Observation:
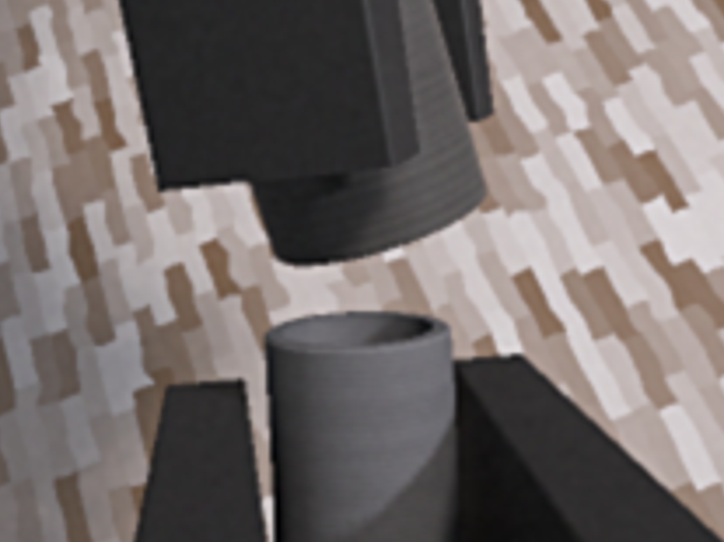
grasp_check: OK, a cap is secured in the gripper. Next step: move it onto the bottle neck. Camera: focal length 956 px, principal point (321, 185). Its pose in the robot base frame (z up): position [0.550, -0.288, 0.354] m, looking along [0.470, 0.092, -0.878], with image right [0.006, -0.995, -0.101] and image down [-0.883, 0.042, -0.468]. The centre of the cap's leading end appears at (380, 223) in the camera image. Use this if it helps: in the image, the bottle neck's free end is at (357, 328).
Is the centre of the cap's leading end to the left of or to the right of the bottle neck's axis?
right
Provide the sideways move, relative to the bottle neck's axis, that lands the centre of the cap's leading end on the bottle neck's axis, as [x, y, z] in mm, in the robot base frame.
[-4.8, 2.3, 7.9]
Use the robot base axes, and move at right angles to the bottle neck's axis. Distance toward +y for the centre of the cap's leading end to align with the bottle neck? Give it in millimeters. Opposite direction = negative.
2.3
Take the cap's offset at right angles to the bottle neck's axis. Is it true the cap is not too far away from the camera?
No
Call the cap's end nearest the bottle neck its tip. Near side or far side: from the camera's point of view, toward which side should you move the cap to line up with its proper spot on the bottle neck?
Near side
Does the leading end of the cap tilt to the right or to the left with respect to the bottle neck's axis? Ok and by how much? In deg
right, 15°
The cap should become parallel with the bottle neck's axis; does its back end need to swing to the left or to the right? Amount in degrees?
right, 15°
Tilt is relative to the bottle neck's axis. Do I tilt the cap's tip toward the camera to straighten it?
Yes.
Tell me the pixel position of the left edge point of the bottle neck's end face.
(264, 331)
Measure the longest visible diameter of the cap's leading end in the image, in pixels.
224 px
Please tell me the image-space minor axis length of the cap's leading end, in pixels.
53 px
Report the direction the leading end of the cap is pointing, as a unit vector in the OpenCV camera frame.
[0.31, 0.93, 0.18]
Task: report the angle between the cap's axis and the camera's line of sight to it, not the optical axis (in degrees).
76°
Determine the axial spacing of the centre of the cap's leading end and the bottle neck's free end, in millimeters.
8.8 mm
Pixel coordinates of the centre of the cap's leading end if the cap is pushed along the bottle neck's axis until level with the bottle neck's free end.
(384, 308)
